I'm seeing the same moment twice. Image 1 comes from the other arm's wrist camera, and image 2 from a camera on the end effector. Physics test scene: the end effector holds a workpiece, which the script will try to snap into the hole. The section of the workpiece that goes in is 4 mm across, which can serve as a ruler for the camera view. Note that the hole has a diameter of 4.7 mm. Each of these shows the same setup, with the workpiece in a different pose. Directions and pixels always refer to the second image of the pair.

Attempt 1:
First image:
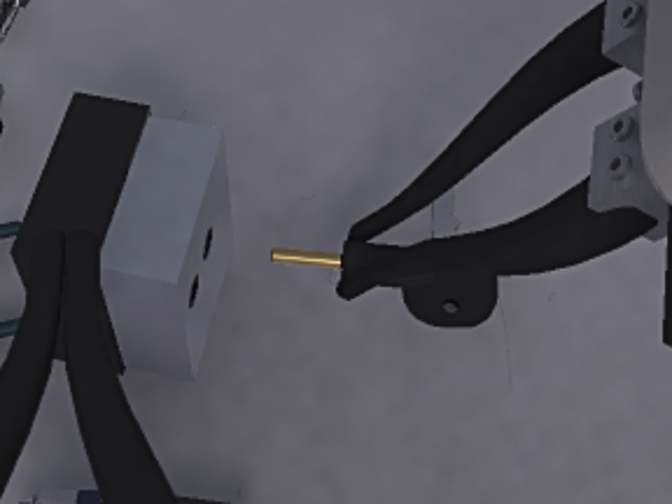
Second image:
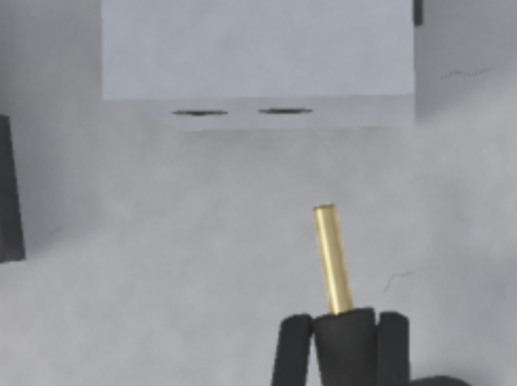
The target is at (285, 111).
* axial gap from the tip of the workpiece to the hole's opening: 14.6 mm

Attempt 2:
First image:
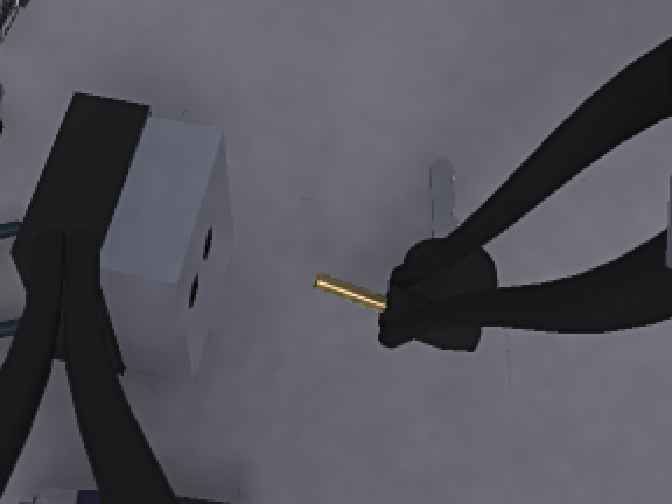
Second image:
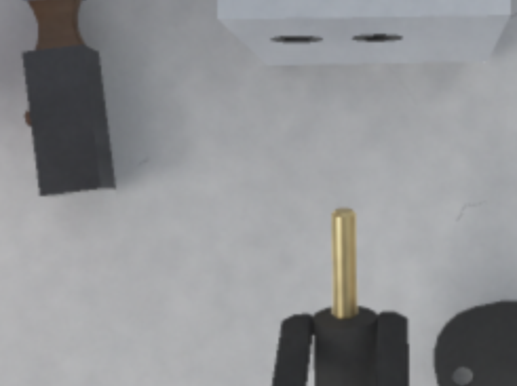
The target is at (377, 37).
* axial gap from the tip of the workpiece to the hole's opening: 27.9 mm

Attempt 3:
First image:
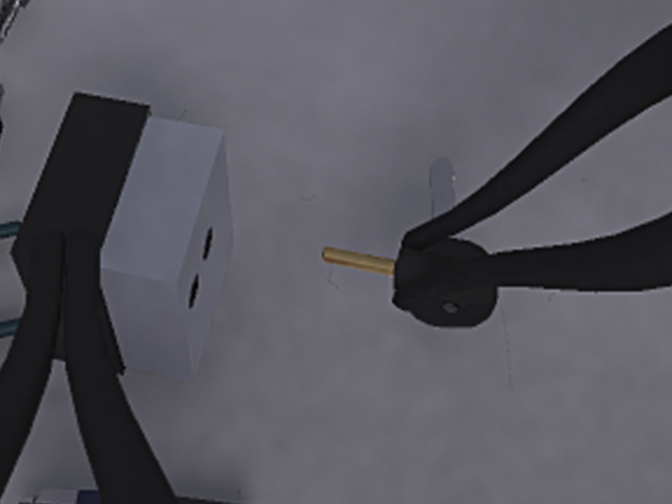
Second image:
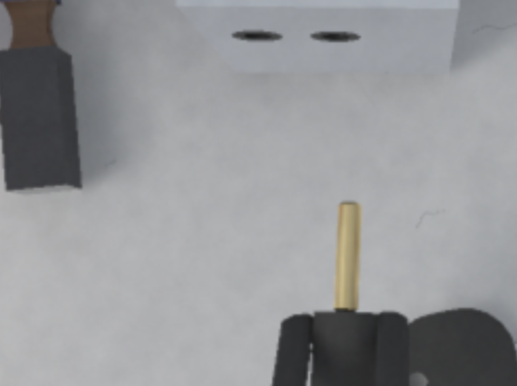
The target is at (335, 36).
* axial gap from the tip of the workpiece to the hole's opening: 28.2 mm

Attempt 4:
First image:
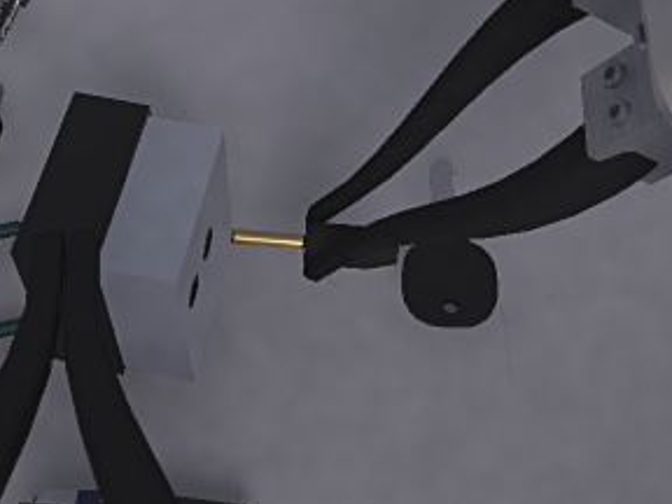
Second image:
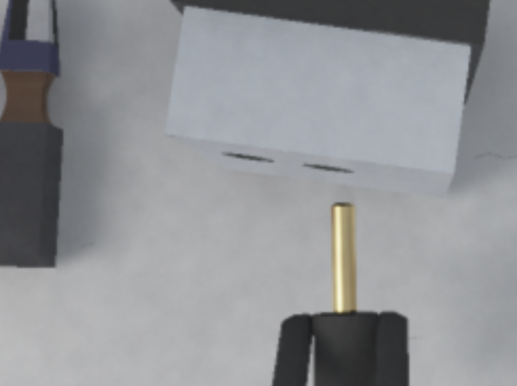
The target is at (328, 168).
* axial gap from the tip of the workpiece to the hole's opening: 5.3 mm
